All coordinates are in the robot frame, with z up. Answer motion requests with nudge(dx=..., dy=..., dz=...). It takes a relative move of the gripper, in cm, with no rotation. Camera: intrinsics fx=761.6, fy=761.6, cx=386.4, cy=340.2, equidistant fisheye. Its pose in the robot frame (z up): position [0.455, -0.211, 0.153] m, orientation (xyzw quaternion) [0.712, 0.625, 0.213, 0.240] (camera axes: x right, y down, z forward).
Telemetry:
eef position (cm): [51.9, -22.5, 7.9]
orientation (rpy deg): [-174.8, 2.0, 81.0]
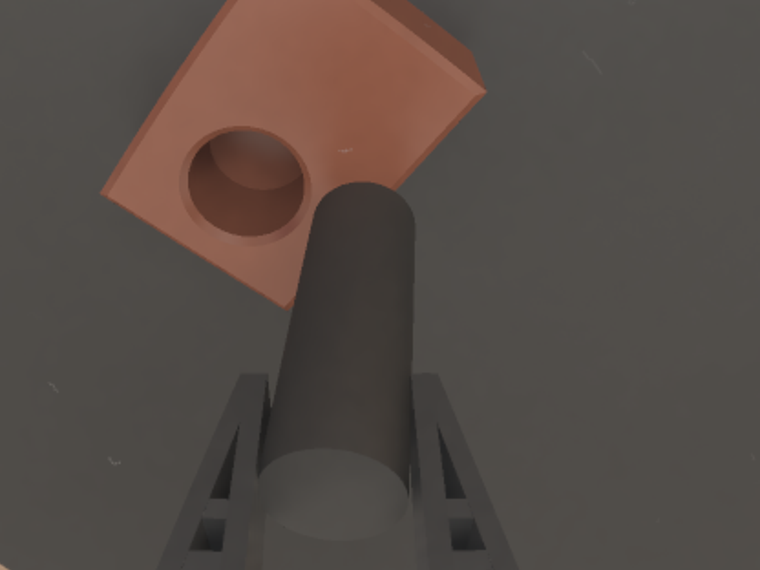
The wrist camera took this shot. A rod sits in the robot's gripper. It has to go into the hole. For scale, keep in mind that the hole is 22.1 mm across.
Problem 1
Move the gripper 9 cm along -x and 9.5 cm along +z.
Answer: nudge(dx=-9.0, dy=0.0, dz=9.5)
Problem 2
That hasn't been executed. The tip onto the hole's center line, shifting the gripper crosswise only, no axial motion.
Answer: nudge(dx=-0.4, dy=-2.2, dz=0.0)
